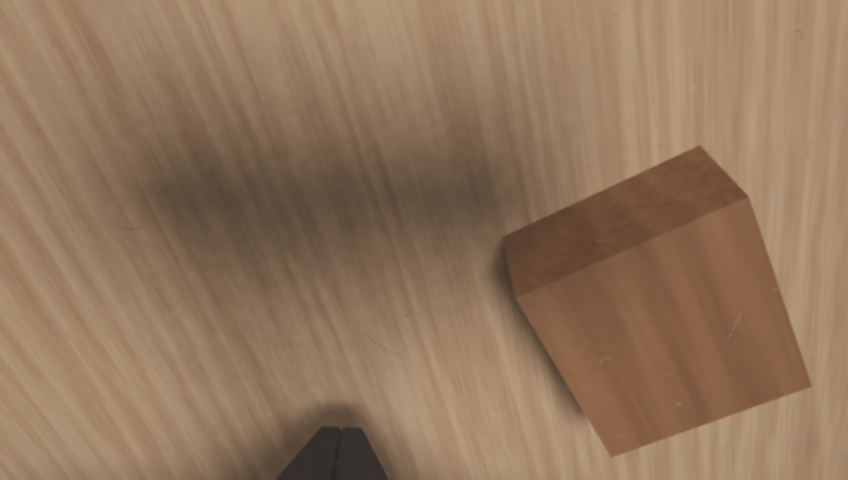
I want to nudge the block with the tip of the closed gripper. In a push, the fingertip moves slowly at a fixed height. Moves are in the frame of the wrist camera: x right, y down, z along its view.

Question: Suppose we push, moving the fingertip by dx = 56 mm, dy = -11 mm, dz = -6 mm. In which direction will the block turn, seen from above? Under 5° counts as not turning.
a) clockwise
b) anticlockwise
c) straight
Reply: b

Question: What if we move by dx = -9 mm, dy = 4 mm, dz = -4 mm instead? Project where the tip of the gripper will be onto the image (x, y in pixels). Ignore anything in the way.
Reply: [289, 477]
